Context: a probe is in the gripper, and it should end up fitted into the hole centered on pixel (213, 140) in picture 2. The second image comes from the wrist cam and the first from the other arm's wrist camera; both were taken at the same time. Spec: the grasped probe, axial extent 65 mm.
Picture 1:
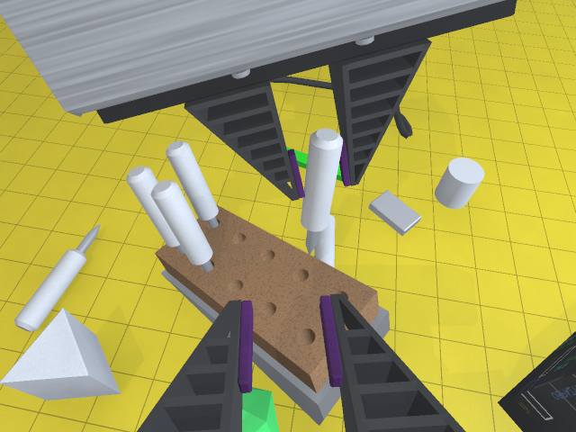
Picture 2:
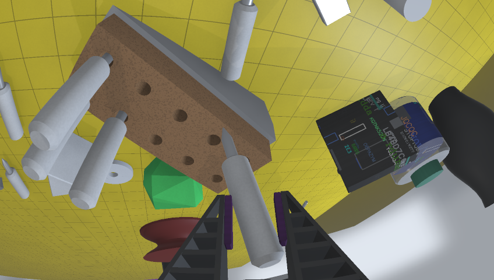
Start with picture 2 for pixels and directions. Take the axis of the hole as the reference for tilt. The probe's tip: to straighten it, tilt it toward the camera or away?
Away, by 3°.
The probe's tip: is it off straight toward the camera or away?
Toward, by 3°.
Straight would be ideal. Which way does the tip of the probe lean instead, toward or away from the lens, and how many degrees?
Toward the lens, 3°
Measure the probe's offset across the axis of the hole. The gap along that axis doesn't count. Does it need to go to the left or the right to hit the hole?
left
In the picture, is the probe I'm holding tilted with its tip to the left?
Yes
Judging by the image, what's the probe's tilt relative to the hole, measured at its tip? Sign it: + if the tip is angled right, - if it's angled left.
-15°
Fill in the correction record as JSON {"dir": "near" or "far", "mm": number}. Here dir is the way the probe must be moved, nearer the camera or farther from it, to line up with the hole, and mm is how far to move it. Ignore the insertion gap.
{"dir": "far", "mm": 10}
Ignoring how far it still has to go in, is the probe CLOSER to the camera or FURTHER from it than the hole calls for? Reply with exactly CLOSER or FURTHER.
CLOSER
